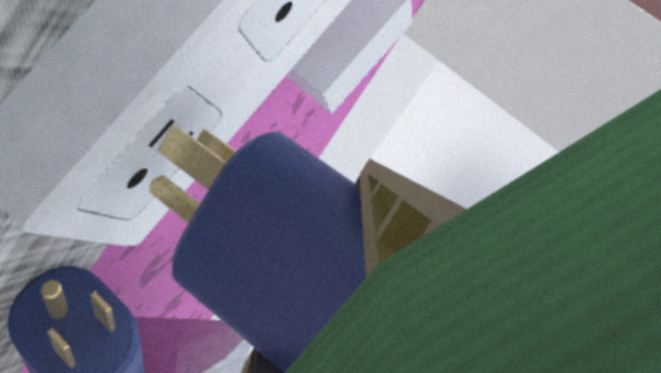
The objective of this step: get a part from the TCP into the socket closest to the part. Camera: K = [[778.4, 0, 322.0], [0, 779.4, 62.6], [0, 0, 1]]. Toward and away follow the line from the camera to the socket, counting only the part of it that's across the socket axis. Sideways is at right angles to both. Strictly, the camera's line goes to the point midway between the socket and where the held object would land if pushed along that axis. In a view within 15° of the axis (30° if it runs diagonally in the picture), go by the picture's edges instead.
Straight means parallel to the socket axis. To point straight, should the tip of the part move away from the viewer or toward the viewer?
toward

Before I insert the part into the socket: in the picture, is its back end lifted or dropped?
Lifted

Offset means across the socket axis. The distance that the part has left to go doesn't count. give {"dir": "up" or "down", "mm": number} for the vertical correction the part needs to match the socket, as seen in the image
{"dir": "down", "mm": 1.6}

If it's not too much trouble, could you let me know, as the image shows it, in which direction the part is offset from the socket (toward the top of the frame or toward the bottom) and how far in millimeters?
Toward the top of the frame, 1.6 mm

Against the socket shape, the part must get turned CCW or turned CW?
CW

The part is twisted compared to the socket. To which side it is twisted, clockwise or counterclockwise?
Counterclockwise

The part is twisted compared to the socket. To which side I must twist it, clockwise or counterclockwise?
Clockwise

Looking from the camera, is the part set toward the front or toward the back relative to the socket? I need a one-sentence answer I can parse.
It is set toward the front.

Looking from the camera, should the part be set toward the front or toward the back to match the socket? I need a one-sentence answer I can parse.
It should be set toward the back.
